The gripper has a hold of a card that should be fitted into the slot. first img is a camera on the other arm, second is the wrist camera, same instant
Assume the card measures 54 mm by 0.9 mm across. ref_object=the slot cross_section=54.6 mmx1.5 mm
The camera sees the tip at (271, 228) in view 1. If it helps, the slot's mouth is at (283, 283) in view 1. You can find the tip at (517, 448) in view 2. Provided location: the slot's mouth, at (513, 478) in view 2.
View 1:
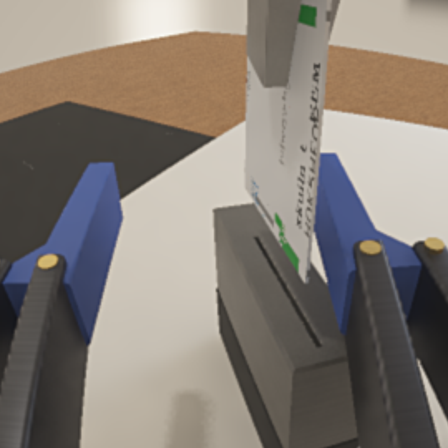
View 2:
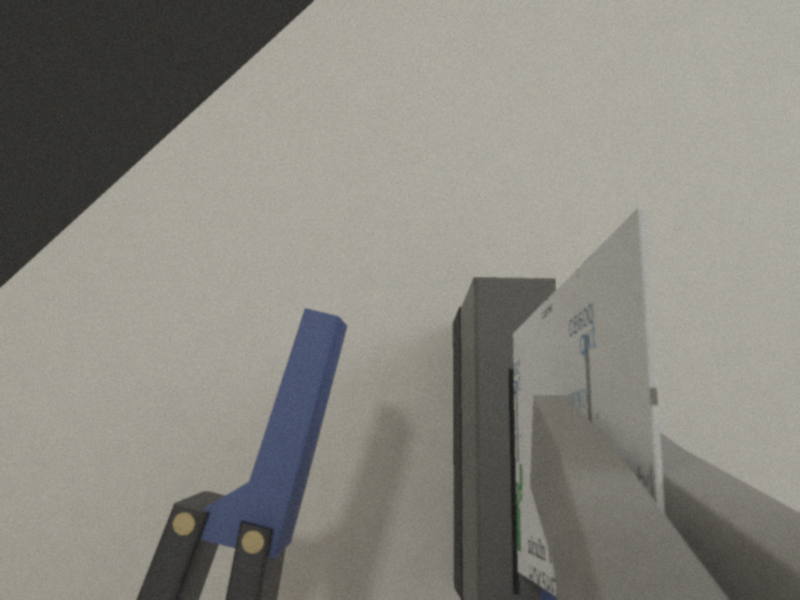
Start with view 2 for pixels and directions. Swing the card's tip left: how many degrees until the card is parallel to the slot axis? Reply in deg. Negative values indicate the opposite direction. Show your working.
Tip at (517, 448)
50 mm back along its center line: (574, 437)
If it were straight, that would be at (568, 434)
The difference has a component of 6.7 px right
At about 5.99 px/mm, that's 6.7 / 5.99 = 1.1 mm
Its rear end leans asin(1.1 / 50) = 1° that way, so its tip points left
Final answer: -1
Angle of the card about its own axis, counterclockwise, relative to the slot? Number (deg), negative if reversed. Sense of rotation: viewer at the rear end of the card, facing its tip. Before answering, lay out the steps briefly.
Across its tip, its midline runs from (514, 339) to (519, 564)
Matched to the slot, that would run from (514, 339) to (520, 564)
So it's rolled about 0°
Final answer: 0
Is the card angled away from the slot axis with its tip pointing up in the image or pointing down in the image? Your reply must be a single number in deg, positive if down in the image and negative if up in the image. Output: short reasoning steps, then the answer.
Tip at (517, 448)
50 mm back along its center line: (574, 437)
If it were straight, that would be at (568, 434)
The difference has a component of 2.2 px down in the image
At about 6.12 px/mm, that's 2.2 / 6.12 = 0.4 mm
Its rear end leans asin(0.4 / 50) = 0° that way
Final answer: 0
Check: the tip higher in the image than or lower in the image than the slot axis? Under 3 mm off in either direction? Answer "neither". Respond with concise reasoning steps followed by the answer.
Tip at (517, 448), slot at (513, 478)
Gap along the axis ≈ 14.8 mm
Pushed straight in, it lands at (507, 450)
Its miss has a component of 27.5 px up in the image
Scale that way ≈ 4.1 px/mm
Offset = 27.5 / 4.1 = 6.7 mm
Final answer: Higher
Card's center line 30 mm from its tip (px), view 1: (275, 125)
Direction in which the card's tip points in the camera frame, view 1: [-0.04, 0.87, 0.49]
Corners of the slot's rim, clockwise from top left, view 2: (508, 372), (514, 372), (519, 591), (513, 591)
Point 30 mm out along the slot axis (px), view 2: (537, 477)
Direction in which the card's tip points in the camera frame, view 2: [-0.04, 0.24, 0.97]
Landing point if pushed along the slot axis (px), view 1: (270, 271)
